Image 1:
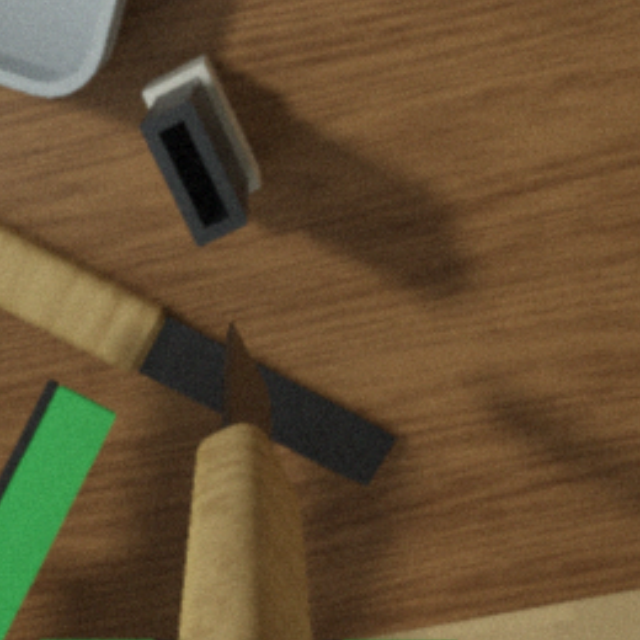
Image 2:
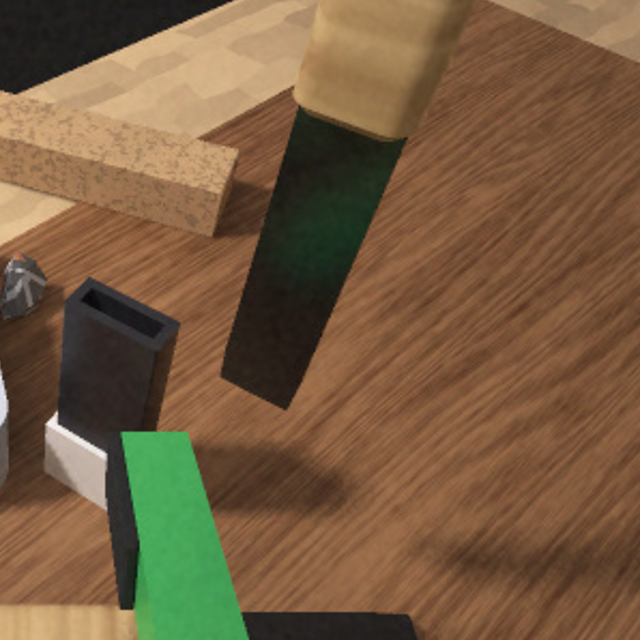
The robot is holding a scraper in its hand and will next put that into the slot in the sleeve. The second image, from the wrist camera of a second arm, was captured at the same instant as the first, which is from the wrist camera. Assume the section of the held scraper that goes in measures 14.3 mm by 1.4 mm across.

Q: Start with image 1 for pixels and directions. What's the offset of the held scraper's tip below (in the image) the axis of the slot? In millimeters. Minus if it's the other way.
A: 30.6

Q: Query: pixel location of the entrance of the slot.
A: [194, 175]

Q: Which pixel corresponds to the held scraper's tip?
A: [248, 355]

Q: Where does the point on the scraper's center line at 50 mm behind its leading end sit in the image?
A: [248, 453]

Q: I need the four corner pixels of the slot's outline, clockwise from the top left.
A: [157, 132], [183, 119], [230, 217], [204, 229]

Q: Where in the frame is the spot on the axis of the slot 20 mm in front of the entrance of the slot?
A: [189, 195]

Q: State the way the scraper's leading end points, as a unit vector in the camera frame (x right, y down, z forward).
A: [0.00, -0.38, 0.92]

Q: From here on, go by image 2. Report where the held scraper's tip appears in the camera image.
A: [253, 392]

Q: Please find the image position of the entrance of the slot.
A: [121, 312]

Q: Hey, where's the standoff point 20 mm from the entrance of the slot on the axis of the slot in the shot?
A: [132, 239]

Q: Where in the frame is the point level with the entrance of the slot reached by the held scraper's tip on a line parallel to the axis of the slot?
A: [250, 401]

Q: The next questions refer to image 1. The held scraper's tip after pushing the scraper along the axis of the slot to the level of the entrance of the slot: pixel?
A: [248, 351]
